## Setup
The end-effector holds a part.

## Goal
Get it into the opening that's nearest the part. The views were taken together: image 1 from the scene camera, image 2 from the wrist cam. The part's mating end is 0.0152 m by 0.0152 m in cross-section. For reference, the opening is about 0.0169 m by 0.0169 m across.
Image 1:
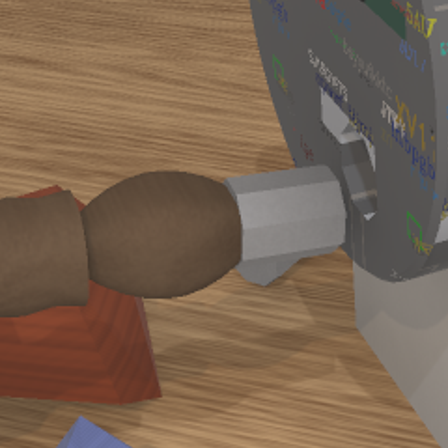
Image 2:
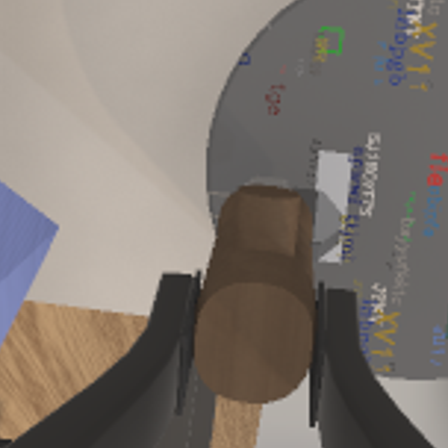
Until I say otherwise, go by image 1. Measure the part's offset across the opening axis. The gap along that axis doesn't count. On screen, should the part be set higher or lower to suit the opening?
higher
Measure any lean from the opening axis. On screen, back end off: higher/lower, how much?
Higher, 6°
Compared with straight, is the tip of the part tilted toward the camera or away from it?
The tip is tilted 2° away from the camera.
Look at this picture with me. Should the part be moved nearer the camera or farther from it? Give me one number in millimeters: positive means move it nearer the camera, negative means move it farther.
+8 mm
